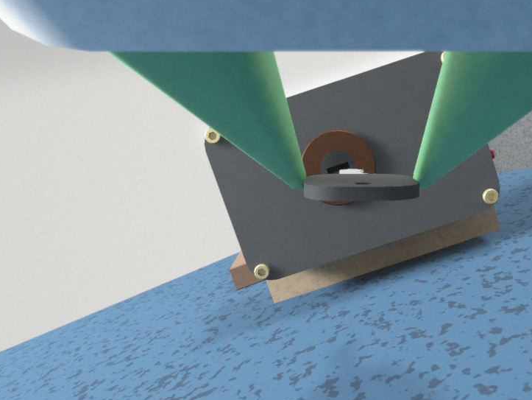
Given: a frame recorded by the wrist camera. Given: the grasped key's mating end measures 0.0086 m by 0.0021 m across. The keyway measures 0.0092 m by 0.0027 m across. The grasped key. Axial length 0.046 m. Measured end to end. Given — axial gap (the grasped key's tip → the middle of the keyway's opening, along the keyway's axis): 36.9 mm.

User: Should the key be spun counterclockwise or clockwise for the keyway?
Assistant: Counterclockwise
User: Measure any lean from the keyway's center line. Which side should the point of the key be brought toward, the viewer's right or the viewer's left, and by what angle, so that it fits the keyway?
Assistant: The viewer's right, 3°
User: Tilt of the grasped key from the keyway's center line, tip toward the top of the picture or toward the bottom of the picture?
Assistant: up
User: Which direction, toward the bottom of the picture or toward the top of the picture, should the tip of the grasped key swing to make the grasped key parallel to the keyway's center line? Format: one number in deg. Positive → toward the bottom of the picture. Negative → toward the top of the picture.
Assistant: 2
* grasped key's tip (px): (352, 172)
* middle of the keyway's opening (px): (338, 168)
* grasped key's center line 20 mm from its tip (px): (356, 179)
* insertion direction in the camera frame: [-0.02, -0.09, 1.00]
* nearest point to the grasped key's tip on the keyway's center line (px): (334, 174)
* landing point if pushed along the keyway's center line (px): (352, 166)
